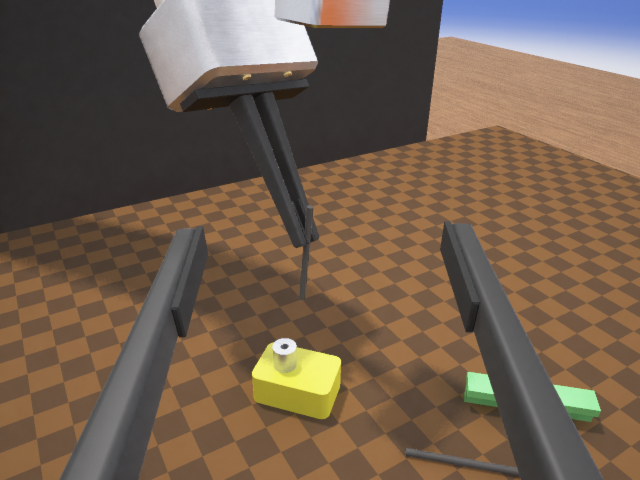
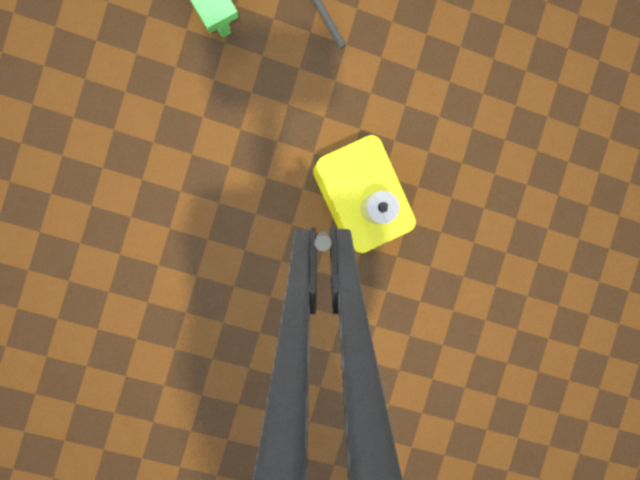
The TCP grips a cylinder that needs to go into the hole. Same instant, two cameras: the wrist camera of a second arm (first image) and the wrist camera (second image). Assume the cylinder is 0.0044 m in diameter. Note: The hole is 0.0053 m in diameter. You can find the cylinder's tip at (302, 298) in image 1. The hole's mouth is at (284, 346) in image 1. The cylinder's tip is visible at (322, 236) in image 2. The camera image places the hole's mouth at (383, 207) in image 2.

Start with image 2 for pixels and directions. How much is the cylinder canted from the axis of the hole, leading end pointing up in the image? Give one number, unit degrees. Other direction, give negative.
-0.3
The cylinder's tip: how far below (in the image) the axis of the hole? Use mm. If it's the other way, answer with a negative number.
13.3
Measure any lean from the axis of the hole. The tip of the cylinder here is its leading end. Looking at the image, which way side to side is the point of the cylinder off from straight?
Right
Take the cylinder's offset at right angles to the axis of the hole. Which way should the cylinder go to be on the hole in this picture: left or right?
right
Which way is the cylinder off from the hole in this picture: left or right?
left
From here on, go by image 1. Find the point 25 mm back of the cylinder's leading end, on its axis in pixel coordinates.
(304, 266)
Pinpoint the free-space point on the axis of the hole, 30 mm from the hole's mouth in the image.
(283, 309)
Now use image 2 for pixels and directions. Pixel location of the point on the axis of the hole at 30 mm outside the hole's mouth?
(402, 204)
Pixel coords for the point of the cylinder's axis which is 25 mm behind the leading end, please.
(322, 238)
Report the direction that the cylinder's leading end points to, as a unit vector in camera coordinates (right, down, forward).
[0.01, -0.03, 1.00]
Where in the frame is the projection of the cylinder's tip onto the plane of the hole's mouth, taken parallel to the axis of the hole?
(319, 235)
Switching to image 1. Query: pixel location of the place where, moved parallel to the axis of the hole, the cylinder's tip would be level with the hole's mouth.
(302, 315)
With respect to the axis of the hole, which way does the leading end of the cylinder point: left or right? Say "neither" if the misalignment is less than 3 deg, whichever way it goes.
left
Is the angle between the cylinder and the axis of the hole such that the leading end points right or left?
left
